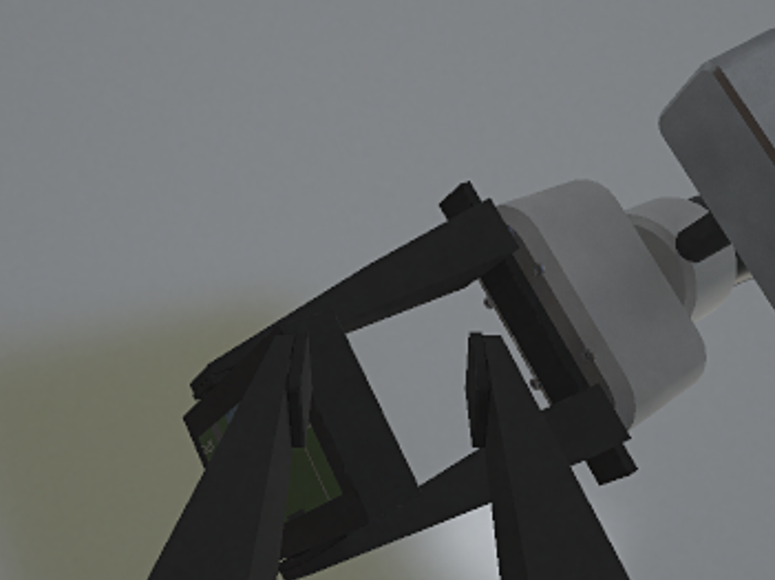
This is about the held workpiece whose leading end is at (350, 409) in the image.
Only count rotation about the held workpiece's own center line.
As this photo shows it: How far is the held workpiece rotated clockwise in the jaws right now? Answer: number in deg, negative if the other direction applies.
2

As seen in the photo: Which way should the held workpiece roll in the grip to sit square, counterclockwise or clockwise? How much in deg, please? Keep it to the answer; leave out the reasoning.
counterclockwise, 2°
